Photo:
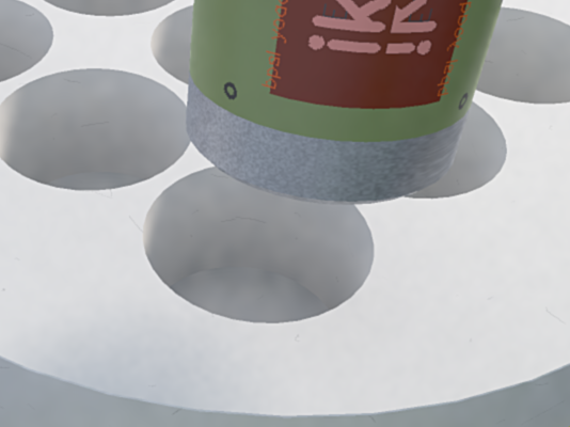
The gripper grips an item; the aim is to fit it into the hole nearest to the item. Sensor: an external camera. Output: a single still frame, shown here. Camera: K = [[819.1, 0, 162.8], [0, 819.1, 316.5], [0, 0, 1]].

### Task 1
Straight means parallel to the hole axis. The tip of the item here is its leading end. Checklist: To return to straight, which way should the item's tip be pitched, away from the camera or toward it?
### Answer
The tip should be pitched 9° away from the camera.

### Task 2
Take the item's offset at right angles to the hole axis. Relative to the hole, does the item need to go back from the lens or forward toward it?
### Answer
Back from the lens, 8.3 mm.

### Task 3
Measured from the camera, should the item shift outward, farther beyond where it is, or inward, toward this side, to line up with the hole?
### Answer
Outward

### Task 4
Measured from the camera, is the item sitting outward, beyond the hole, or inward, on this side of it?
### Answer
Inward

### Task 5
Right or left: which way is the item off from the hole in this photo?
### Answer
It's off to the right.

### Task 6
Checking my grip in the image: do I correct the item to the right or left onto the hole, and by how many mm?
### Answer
Left, 10.1 mm
